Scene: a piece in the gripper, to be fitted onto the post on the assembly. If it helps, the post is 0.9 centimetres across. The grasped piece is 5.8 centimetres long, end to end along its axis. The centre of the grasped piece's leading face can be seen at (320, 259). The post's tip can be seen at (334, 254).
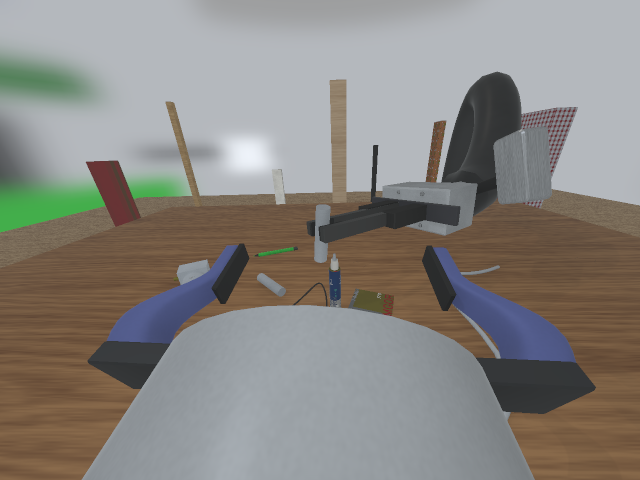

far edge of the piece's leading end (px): (320, 255)
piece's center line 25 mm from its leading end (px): (321, 238)
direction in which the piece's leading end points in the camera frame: [-0.07, 0.86, 0.51]
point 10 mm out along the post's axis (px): (334, 245)
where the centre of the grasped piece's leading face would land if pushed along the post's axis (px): (320, 261)
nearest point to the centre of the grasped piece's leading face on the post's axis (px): (334, 251)
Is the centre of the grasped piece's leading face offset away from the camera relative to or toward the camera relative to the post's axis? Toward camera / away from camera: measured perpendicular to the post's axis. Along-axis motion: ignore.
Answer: toward
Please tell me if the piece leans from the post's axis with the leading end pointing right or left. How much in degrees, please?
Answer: 5.2° left
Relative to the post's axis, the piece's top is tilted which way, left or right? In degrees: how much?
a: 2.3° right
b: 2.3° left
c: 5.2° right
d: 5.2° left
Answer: c
